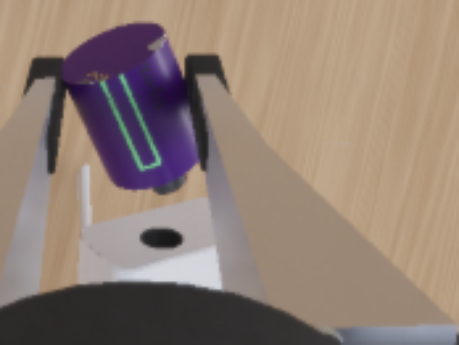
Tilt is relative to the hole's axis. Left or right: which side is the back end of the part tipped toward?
Left
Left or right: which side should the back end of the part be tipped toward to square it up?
Right
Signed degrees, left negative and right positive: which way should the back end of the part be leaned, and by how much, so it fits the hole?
+23°
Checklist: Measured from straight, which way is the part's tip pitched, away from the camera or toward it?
The tip is pitched 10° away from the camera.
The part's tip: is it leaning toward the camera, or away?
away
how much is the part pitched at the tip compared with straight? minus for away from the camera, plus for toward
-10°
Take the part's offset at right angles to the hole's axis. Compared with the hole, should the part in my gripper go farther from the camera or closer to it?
It should go farther from the camera.
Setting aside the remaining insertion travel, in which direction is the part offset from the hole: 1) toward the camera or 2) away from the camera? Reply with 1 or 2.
1
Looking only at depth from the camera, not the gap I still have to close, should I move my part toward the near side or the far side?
Toward the far side.
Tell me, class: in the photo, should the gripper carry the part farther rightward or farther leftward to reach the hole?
It should carry it farther leftward.
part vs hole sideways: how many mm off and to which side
1.2 mm, right
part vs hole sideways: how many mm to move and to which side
1.2 mm, left
